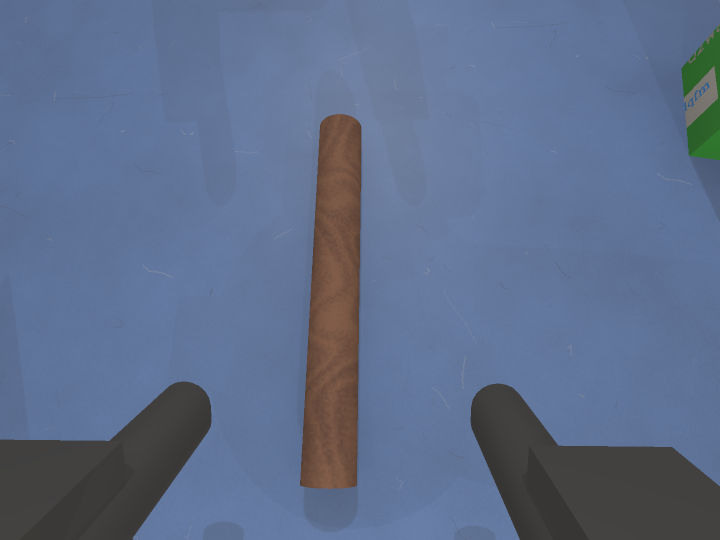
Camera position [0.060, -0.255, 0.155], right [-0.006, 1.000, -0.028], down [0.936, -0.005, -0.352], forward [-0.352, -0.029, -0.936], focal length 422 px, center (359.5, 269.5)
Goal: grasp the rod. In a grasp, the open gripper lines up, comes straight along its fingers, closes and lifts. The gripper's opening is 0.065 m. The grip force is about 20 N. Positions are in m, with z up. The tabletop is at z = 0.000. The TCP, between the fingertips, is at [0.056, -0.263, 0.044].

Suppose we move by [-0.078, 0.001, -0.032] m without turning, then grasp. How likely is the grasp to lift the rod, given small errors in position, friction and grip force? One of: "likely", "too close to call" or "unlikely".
too close to call

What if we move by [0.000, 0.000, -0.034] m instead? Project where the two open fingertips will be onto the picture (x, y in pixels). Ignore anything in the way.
[248, 415] and [448, 417]

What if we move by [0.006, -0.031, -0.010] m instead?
[109, 437] and [349, 440]
